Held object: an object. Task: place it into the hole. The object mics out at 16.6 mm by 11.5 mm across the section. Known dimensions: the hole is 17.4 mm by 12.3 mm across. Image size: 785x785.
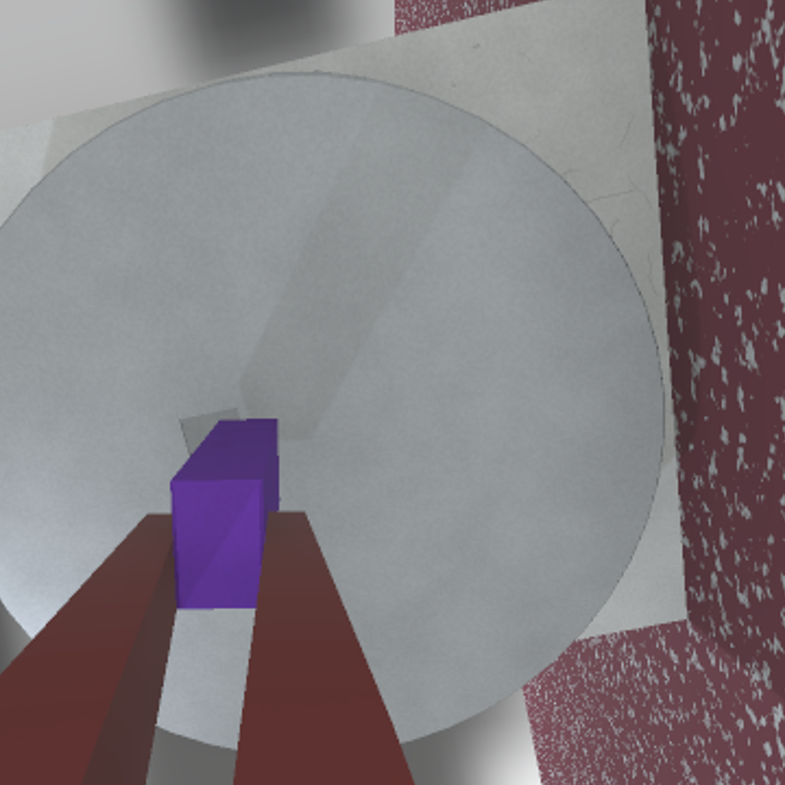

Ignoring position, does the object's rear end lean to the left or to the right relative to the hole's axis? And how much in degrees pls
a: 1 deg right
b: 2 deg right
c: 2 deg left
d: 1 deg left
c
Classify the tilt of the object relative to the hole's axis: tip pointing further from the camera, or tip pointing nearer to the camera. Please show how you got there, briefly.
If it were straight, the object would be seen about 21° from end-on
It's seen about 8° from end-on
Its rear end leans 21 - 8 = 13° nearer to the camera, so its tip points further from the camera
Answer: further
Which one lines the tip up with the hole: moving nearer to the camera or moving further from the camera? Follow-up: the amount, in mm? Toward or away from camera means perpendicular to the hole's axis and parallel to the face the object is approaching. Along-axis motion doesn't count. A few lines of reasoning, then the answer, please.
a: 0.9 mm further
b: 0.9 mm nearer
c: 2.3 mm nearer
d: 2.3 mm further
Tip at (250, 460), hole at (218, 452)
Gap along the axis ≈ 6.8 mm
Pushed straight in, it lands at (251, 448)
Its miss has a component of 10.1 px nearer to the camera
Scale that way ≈ 4.48 px/mm
Offset = 10.1 / 4.48 = 2.3 mm
Answer: d
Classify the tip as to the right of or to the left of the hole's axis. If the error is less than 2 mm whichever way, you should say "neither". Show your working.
Tip at (250, 460), hole at (218, 452)
Gap along the axis ≈ 6.8 mm
Pushed straight in, it lands at (251, 448)
Its miss has a component of 32.0 px to the right
Scale that way ≈ 4.81 px/mm
Offset = 32.0 / 4.81 = 6.7 mm
Answer: right
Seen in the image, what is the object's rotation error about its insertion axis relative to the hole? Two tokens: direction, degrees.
clockwise 11
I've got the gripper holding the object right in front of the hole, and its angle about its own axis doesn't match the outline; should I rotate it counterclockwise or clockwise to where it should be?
Rotate it 11° counterclockwise.
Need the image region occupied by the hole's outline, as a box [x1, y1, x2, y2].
[179, 407, 257, 495]
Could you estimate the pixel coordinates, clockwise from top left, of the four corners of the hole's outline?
(179, 419), (236, 407), (257, 483), (201, 495)
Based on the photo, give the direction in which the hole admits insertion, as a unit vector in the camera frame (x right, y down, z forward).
[-0.01, -0.43, 0.90]
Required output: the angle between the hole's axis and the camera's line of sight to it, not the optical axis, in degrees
21
